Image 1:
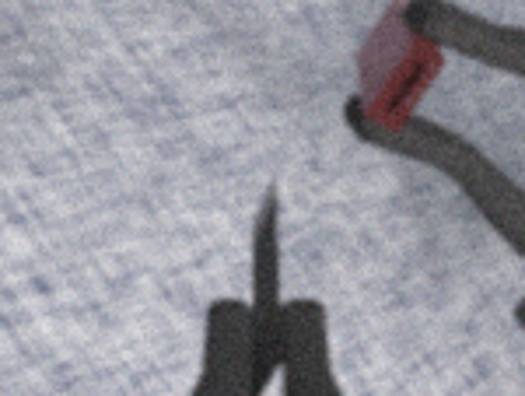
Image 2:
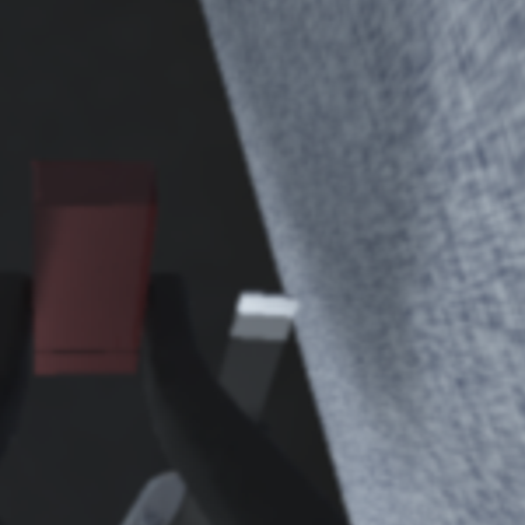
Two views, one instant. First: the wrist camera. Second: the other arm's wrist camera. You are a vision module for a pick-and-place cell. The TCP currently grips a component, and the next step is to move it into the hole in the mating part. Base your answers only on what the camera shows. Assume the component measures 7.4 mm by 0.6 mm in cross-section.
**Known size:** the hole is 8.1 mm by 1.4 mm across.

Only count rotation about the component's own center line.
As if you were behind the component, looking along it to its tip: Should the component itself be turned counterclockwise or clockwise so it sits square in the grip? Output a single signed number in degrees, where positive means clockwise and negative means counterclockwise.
-27
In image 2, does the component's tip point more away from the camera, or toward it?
toward
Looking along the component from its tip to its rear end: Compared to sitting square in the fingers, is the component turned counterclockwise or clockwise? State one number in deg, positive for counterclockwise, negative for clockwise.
+27
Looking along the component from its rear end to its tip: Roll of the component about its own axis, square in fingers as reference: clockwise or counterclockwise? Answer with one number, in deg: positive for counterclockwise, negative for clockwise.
-27
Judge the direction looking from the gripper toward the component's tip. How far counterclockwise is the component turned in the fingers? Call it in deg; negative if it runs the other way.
-27
